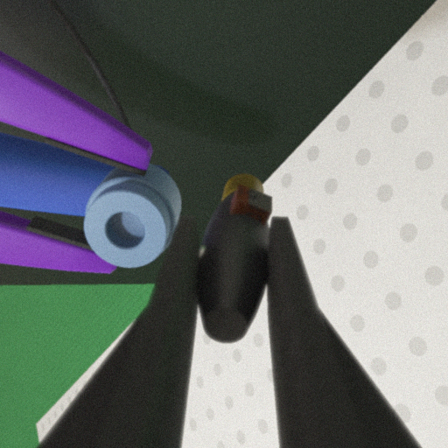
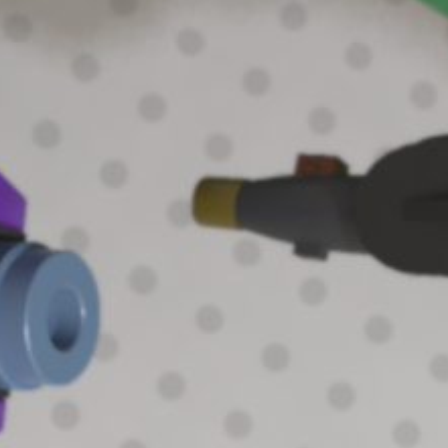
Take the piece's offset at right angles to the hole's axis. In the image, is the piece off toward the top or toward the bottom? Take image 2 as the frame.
Top

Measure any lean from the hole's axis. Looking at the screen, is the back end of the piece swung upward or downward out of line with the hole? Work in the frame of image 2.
downward

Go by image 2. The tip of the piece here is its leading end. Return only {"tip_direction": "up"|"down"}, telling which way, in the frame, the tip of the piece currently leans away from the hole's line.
{"tip_direction": "up"}

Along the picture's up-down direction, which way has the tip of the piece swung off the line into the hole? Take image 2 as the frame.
Upward

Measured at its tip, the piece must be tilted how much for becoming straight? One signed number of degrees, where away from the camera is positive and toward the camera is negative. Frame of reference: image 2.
-3°

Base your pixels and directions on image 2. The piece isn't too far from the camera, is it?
Yes, it is.

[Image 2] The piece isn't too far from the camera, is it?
Yes, it is.
